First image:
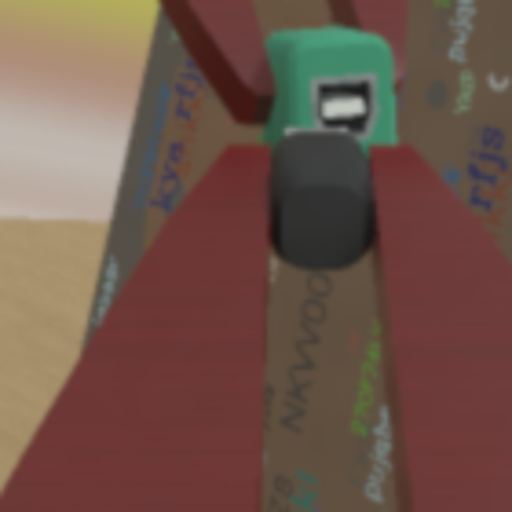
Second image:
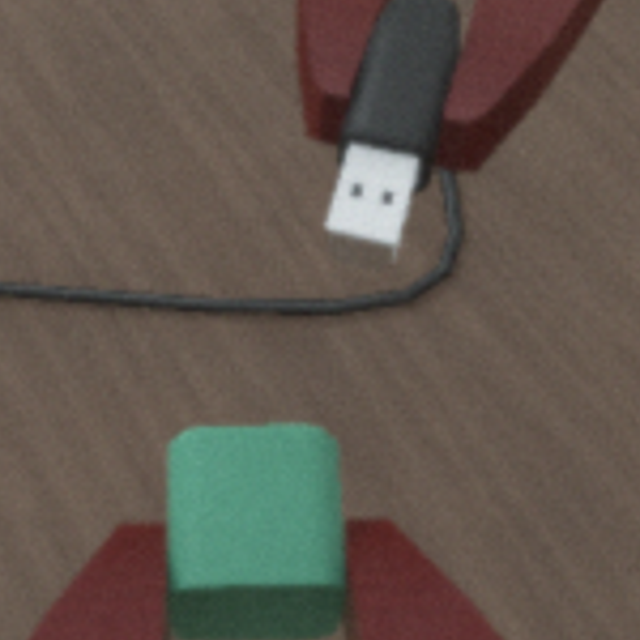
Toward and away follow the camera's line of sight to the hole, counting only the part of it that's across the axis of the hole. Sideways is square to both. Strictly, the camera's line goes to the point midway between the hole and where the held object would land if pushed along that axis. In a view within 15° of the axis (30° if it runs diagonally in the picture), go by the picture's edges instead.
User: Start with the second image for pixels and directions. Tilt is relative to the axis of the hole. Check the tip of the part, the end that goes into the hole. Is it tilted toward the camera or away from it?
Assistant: Toward the camera
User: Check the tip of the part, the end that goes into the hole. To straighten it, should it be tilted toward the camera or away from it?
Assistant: Away from it
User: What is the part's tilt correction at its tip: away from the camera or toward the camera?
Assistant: The tip needs 2° away from the camera.
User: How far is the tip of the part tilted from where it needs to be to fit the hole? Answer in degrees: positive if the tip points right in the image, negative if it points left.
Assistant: -17°
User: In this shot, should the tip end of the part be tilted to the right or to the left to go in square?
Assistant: It should be tilted to the right.
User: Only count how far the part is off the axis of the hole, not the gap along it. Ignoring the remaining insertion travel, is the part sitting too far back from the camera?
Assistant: Yes.
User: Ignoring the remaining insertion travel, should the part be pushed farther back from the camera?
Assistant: No.
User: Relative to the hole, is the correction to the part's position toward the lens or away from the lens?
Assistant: Toward the lens
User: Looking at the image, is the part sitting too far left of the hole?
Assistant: No
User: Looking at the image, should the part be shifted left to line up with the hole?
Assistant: Yes
